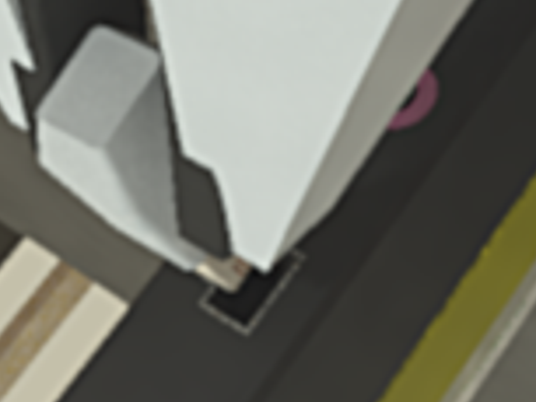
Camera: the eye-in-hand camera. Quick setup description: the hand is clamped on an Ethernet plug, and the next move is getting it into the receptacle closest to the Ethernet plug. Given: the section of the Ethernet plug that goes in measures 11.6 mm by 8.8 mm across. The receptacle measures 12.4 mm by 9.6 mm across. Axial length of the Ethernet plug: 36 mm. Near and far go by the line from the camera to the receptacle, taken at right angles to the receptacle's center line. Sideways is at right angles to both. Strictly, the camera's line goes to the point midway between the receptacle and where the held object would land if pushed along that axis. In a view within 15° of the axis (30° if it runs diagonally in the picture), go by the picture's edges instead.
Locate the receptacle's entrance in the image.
[251, 280]

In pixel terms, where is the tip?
[239, 241]

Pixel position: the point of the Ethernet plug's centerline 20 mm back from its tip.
[173, 169]

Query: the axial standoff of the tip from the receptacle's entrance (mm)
8.6

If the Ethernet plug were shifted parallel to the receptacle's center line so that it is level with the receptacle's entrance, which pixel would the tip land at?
[252, 270]

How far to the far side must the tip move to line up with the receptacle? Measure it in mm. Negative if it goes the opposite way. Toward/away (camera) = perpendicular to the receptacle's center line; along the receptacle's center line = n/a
-1.2

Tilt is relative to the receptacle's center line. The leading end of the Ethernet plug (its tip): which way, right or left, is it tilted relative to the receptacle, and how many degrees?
Right, 9°

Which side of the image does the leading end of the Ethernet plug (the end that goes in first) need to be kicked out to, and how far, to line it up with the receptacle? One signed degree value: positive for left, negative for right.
9°
